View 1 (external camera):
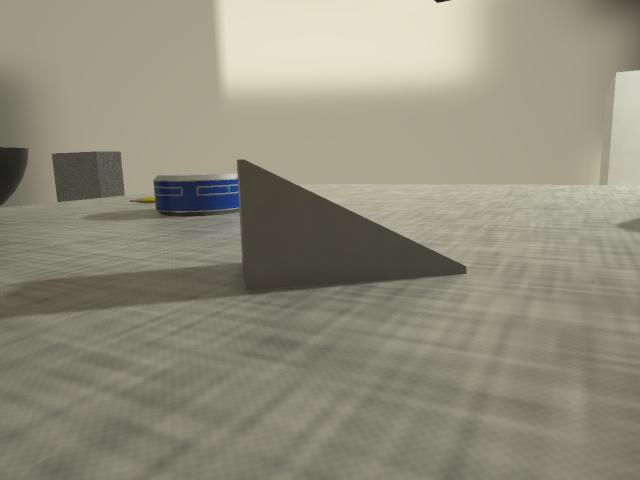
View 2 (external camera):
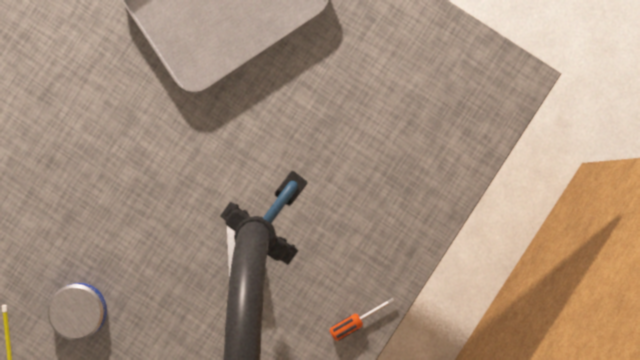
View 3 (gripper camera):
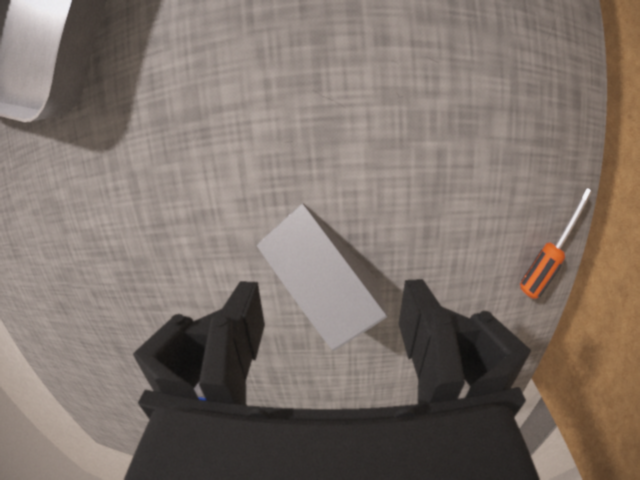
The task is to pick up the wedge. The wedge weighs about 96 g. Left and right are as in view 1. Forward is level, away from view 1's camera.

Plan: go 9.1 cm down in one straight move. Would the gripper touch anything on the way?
No.
